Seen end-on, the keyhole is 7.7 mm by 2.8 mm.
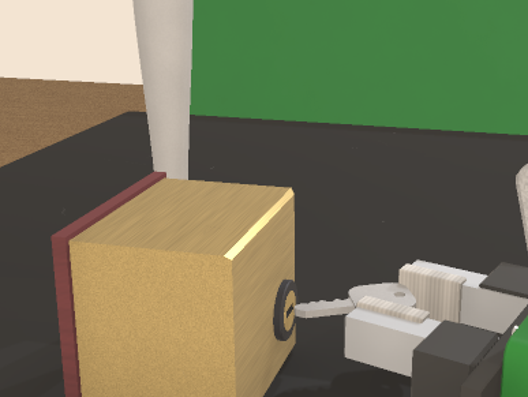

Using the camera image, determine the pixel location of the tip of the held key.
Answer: (294, 310)
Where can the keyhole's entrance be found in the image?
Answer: (289, 310)
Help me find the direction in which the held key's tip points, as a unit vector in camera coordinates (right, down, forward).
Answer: [-0.98, 0.07, -0.20]
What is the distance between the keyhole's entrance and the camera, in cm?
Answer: 29.1 cm
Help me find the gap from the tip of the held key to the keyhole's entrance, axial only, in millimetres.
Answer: 2 mm
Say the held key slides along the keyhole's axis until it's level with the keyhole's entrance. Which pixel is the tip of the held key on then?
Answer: (289, 310)
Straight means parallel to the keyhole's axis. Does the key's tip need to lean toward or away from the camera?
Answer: It needs to lean away from the camera.
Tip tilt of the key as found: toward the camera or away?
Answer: As found, the tip is tilted 23° toward the camera.
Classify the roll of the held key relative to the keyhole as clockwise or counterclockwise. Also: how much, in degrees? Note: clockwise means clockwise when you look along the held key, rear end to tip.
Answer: Unclear from this view: probably between 13° clockwise and 16° counterclockwise. A closer look or another angle would help.
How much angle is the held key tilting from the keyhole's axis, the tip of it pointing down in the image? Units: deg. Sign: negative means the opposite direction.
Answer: 12
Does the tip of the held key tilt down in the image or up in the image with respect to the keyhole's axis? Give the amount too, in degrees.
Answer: down, 12°
